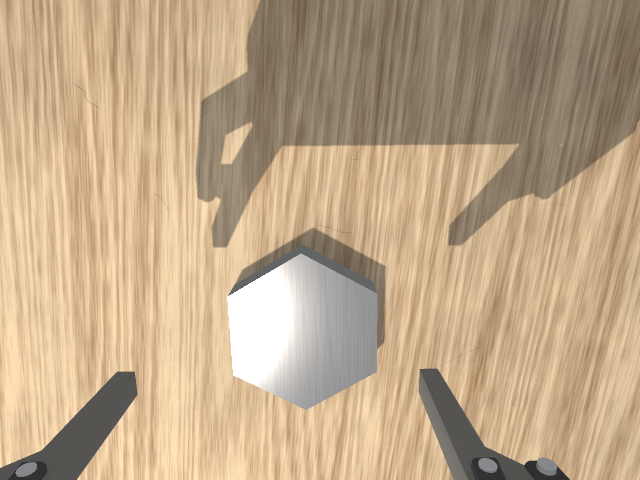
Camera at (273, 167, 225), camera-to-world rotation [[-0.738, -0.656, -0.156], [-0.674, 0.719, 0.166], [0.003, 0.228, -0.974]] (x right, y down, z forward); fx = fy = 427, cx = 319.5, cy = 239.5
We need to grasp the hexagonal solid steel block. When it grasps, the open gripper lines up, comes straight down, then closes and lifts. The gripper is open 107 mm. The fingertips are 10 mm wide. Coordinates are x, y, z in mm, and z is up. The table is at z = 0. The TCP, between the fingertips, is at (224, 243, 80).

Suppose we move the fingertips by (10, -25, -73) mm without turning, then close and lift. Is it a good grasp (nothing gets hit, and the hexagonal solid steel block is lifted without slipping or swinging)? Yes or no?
No

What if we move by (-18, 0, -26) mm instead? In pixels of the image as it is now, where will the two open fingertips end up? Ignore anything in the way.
(194, 376) and (434, 374)

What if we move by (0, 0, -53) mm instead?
(180, 324) and (394, 322)

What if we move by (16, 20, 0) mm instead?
(71, 393) and (353, 390)
